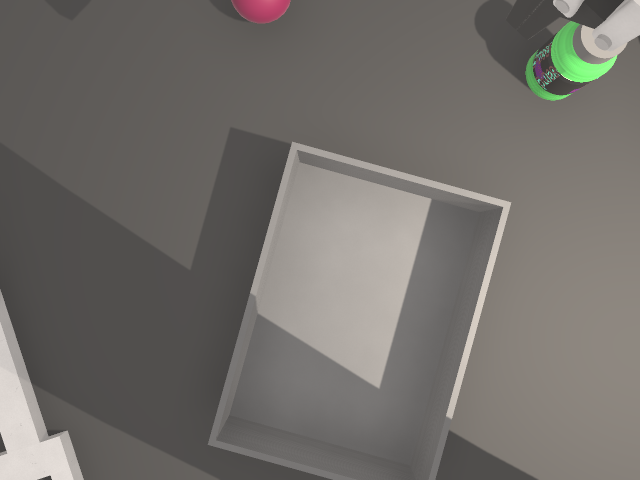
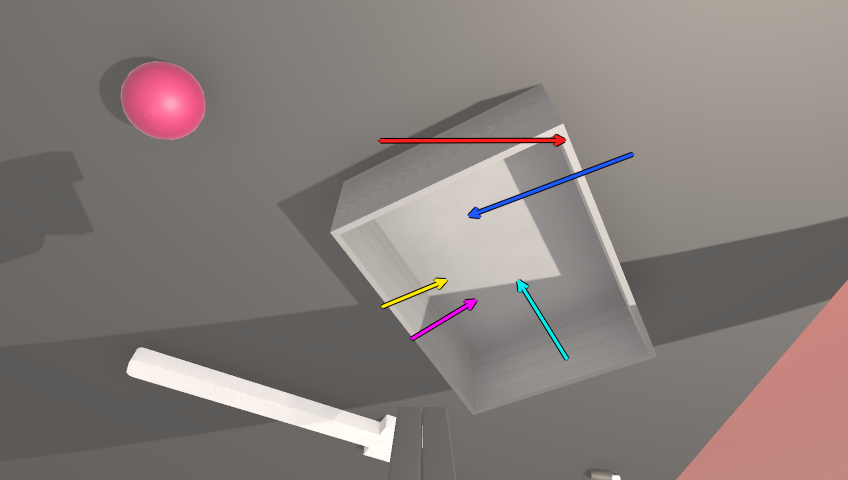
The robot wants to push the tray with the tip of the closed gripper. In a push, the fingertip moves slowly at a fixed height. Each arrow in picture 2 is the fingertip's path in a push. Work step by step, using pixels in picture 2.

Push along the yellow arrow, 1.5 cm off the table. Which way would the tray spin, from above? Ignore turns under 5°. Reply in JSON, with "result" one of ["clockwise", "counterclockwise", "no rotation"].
Center of mass: (501, 262)
Path: (382, 306) to (444, 280)
Looking along the push, its line passes 0.1 cm right of the center of mass.
That leaves almost no lever to turn it.
Answer: {"result": "no rotation"}
